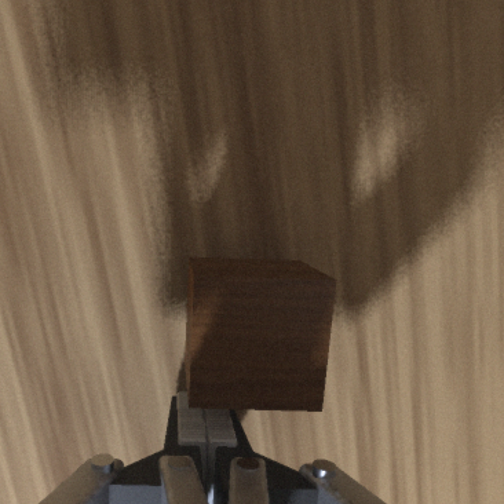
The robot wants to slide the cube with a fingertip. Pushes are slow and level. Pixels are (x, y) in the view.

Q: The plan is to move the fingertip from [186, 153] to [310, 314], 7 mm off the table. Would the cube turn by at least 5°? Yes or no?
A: Yes
